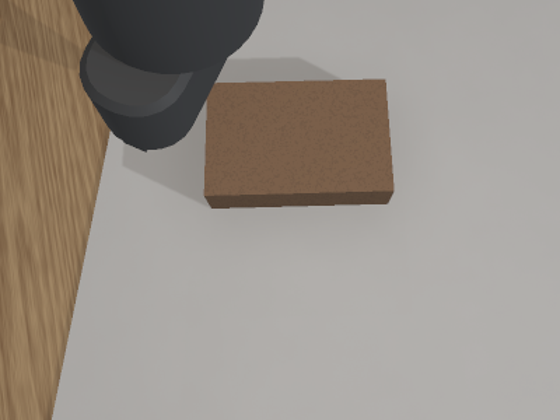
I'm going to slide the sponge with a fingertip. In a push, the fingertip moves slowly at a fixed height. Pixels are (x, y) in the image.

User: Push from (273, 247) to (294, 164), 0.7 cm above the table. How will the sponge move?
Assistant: It slides along with almost no turn.
